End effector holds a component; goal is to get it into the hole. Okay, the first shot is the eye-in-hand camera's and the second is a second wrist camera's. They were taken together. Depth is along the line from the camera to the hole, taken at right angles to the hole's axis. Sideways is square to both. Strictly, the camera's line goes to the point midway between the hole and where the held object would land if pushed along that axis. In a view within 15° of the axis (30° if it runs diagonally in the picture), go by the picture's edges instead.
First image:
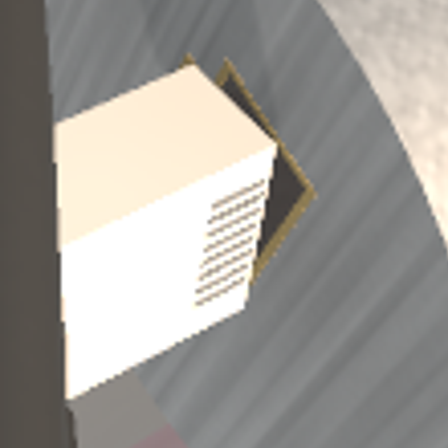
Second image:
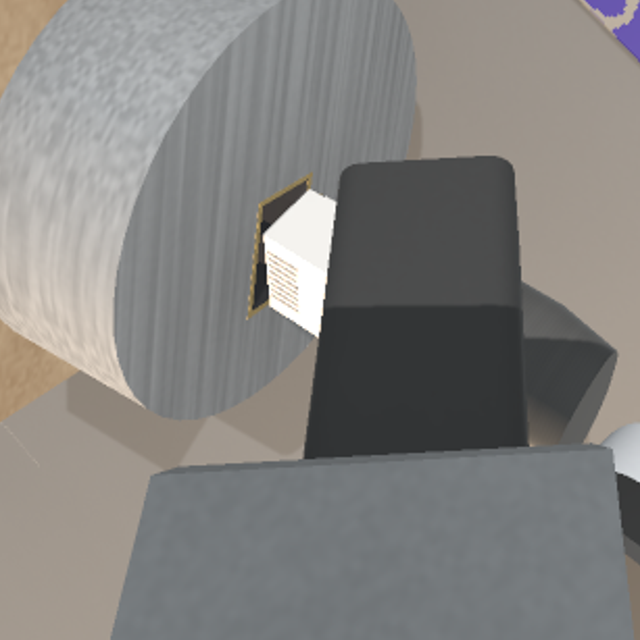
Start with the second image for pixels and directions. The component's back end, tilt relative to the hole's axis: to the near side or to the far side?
Far side

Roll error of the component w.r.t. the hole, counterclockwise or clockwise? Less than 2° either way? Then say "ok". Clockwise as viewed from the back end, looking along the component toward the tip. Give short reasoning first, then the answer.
Across its tip, its midline runs from (257, 278) to (317, 217)
Matched to the hole, that would run from (258, 267) to (315, 229)
So it's rolled about 21° counterclockwise
=> Counterclockwise

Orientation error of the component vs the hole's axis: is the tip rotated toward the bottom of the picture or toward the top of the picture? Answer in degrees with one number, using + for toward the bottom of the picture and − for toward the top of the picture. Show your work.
Tip at (288, 247)
30 mm back along its center line: (554, 411)
If it were straight, that would be at (564, 379)
The difference has a component of 33.3 px toward the bottom of the picture
At about 11.95 px/mm, that's 33.3 / 11.95 = 2.8 mm
Its back end leans asin(2.8 / 30) = 5° that way, so its tip points toward the top of the picture
=> -5

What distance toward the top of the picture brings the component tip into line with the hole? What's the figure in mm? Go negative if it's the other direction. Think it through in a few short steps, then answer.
Tip at (288, 247), hole at (280, 244)
Gap along the axis ≈ 0.9 mm
Pushed straight in, it lands at (280, 243)
Its miss has a component of 1.0 px toward the top of the picture
Scale that way ≈ 10.66 px/mm
Offset = 1.0 / 10.66 = 0.1 mm
=> -0.1
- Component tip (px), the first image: (222, 185)
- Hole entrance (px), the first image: (237, 178)
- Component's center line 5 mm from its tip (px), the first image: (145, 221)
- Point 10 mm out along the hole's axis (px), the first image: (75, 263)
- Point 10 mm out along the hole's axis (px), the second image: (364, 285)
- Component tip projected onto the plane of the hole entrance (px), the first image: (236, 177)
